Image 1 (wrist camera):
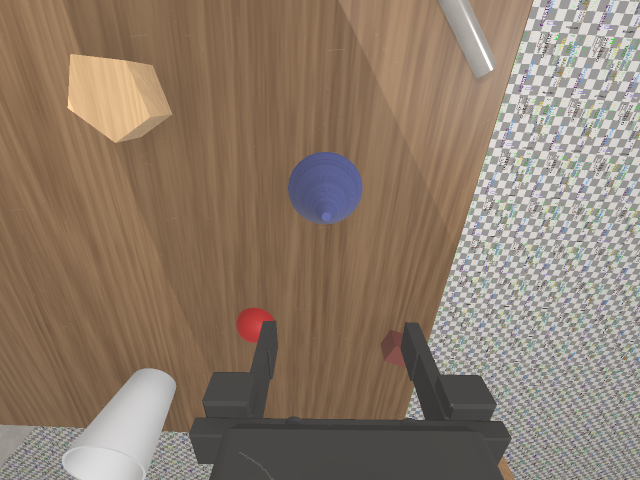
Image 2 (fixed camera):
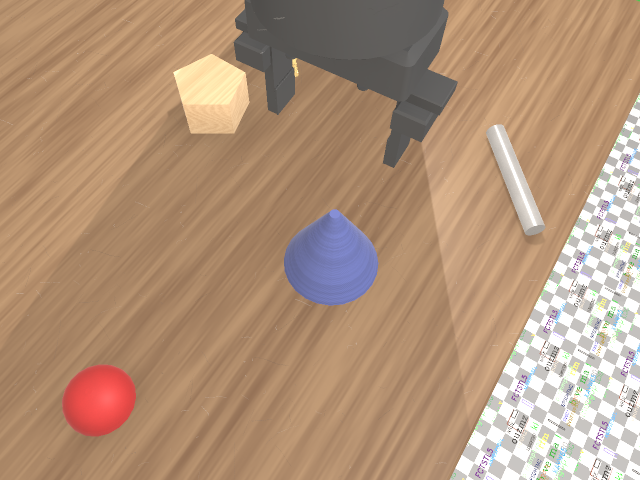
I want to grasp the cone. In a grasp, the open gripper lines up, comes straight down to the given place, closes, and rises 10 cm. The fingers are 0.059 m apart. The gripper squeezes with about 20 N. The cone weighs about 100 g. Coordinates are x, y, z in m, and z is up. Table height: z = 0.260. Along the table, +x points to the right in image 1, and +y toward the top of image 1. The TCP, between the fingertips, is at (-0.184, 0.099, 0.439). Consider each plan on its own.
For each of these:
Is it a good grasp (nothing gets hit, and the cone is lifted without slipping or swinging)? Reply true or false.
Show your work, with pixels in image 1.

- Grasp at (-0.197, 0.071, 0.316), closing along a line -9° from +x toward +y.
Open fingertips: (284, 252) and (349, 261)
Their height above the table: 0.056 m
Way in: clear.
Between the pads: nothing. They close 0.026 m to the side of it.
Answer: false

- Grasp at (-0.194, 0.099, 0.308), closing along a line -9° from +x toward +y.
Open fingertips: (287, 219) and (353, 229)
Their height above the table: 0.048 m
Way in: clear.
The fingers overlap it by 0.013 m from their tips.
They meet a corner or a slope.
That's too steep for friction to hold.
Answer: false
